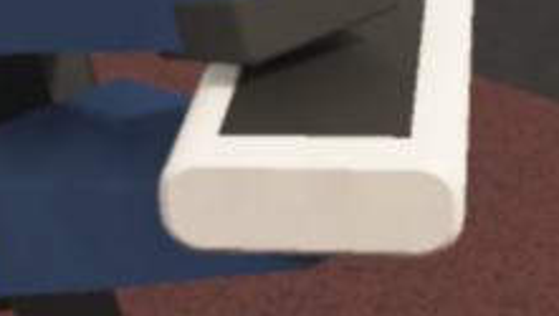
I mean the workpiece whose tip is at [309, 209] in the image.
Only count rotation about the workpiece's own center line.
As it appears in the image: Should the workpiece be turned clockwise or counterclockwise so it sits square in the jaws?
counterclockwise
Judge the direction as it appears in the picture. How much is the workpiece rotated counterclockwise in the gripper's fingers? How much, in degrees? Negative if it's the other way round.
-13
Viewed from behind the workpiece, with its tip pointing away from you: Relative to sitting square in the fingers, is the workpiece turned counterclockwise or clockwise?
counterclockwise
